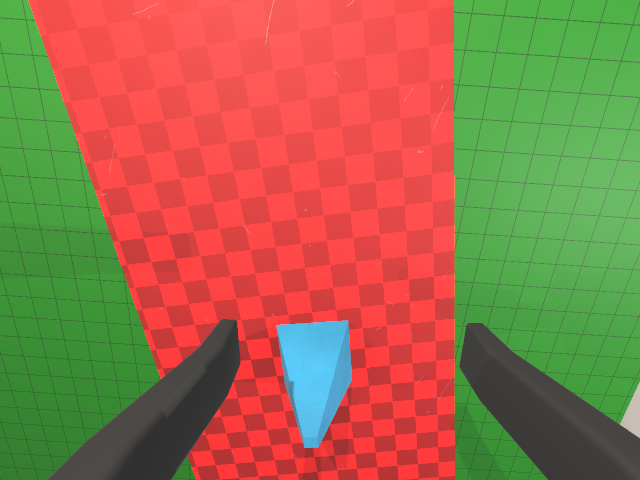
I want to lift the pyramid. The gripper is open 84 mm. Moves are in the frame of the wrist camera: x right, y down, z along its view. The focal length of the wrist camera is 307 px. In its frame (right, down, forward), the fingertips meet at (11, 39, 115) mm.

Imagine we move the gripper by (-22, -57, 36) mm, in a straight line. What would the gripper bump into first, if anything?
Nothing
